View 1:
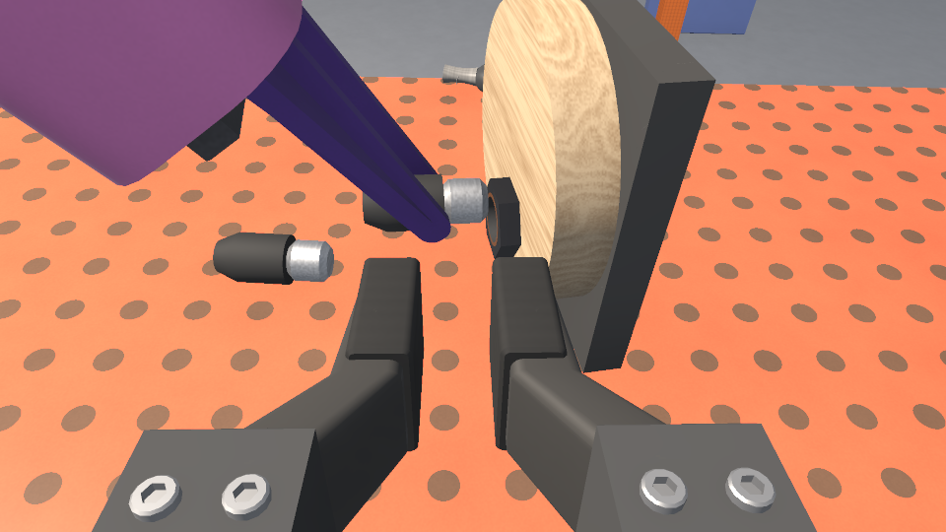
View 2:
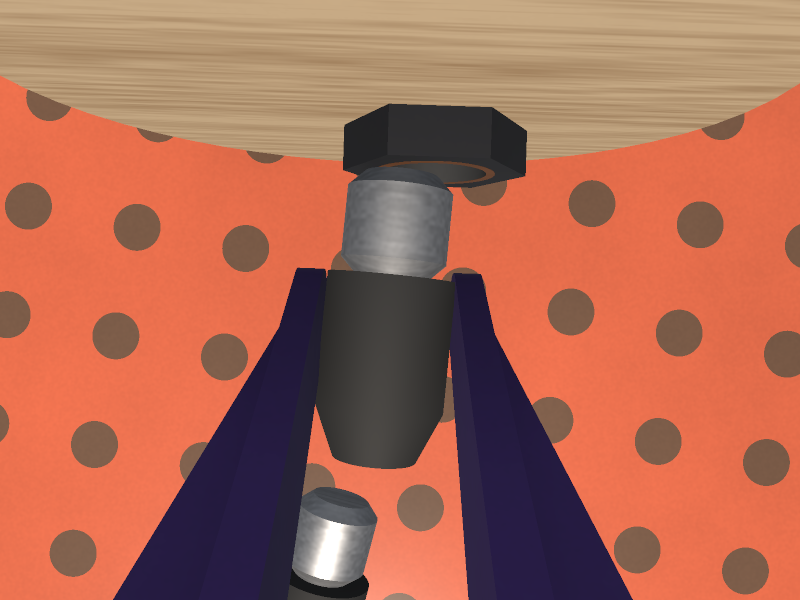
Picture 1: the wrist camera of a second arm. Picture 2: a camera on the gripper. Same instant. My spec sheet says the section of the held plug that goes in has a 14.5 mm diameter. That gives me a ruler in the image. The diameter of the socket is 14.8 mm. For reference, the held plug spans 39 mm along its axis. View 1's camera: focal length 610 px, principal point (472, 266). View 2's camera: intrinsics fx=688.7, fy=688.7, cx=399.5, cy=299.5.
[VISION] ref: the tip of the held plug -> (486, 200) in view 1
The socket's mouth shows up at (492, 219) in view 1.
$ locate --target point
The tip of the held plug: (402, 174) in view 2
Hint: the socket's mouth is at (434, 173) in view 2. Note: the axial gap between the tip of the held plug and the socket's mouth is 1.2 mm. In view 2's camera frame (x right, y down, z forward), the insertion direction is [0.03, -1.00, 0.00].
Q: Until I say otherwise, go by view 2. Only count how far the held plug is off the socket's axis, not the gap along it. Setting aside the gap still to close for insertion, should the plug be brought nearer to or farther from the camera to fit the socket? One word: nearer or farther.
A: farther
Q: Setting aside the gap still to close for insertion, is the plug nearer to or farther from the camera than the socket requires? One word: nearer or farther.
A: nearer
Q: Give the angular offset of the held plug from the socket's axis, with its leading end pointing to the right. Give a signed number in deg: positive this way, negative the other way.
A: 4
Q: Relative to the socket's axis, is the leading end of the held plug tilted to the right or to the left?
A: right
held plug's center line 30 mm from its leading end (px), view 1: (391, 203)
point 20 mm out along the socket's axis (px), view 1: (430, 225)
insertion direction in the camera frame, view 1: [0.98, -0.10, 0.15]
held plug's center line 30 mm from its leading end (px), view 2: (380, 393)
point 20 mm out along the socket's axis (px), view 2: (429, 312)
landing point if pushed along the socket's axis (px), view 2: (402, 165)
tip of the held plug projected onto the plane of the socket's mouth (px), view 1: (489, 199)
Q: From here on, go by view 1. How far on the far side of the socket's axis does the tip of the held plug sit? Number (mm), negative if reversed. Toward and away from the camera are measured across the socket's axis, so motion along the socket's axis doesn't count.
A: 1
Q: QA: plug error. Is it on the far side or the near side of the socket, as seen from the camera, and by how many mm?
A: Far side, 1 mm
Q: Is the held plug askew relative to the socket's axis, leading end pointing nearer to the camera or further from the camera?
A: nearer
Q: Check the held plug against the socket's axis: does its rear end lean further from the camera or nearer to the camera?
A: further
